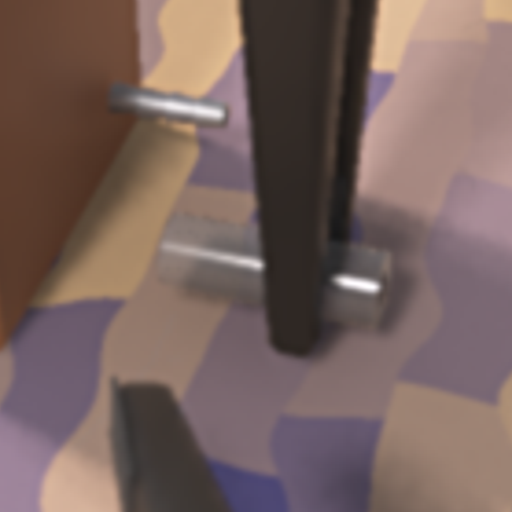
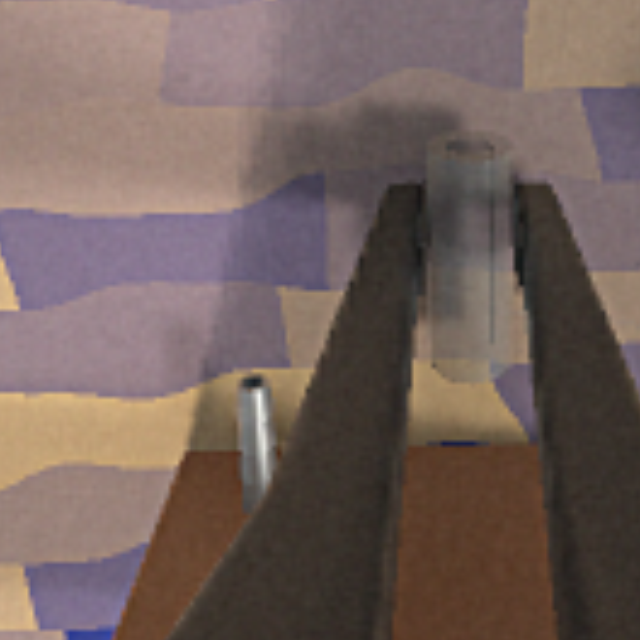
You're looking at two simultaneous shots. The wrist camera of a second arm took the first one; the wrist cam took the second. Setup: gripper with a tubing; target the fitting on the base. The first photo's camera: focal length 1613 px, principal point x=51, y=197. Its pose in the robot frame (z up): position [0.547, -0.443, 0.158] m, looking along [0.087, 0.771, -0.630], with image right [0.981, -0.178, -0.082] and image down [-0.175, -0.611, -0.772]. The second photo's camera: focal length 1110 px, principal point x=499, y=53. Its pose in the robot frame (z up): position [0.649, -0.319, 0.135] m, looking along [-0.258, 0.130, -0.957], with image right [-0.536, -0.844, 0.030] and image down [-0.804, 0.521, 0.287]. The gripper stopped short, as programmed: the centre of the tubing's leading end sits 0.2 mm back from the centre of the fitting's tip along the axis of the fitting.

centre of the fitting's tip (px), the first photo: x=226, y=116
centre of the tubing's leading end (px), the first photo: x=168, y=248
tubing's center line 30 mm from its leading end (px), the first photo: x=381, y=290
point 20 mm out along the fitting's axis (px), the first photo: x=357, y=138
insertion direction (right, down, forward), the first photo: [-0.92, -0.18, 0.34]
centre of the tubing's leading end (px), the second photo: x=471, y=362
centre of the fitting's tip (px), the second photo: x=252, y=382
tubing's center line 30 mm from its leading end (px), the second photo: x=469, y=145
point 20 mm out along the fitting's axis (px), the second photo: x=241, y=237
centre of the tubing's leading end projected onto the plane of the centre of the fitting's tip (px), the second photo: x=471, y=363
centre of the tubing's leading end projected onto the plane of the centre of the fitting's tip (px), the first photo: x=167, y=248
